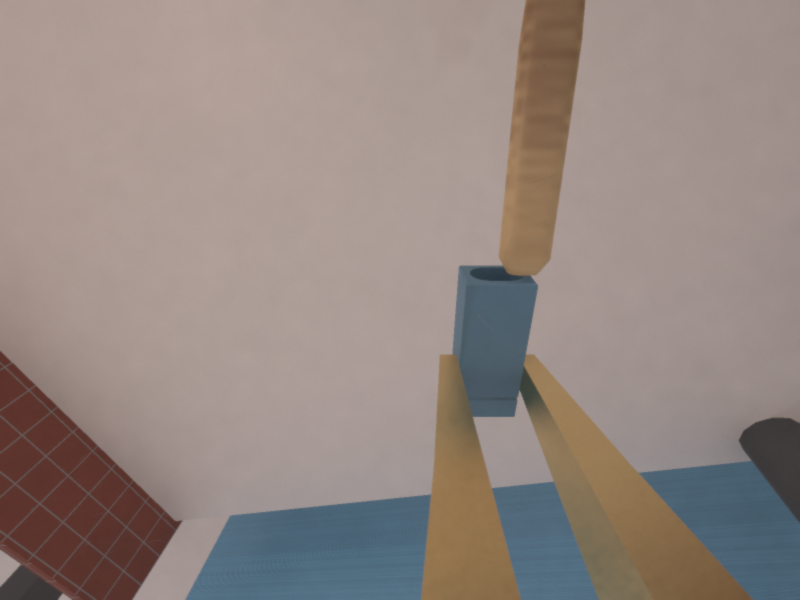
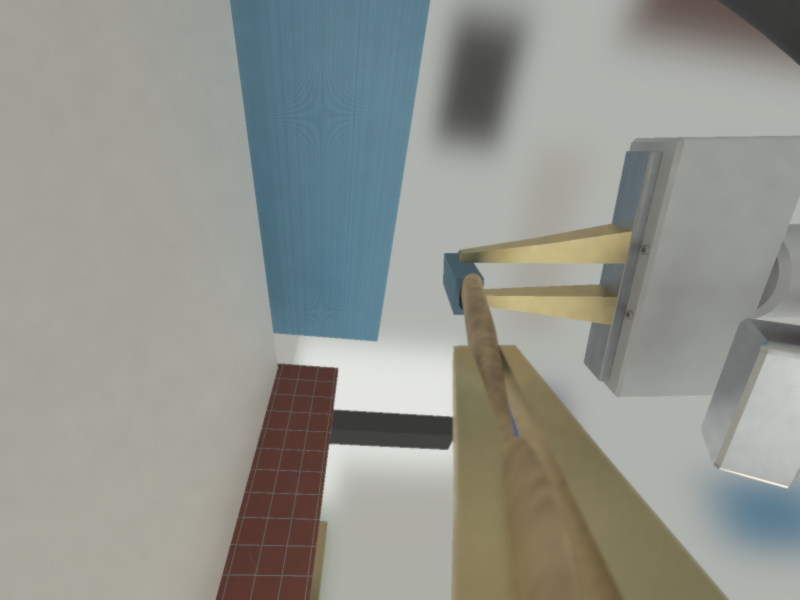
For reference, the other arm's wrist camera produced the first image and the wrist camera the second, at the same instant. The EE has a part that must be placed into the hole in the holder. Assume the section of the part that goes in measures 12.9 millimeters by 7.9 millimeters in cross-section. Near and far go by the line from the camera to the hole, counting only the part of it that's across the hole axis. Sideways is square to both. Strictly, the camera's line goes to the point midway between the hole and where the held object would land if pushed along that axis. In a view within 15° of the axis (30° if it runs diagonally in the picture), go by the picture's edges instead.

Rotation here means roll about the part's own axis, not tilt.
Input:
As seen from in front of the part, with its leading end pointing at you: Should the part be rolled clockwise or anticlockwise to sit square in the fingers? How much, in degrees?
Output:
clockwise, 7°
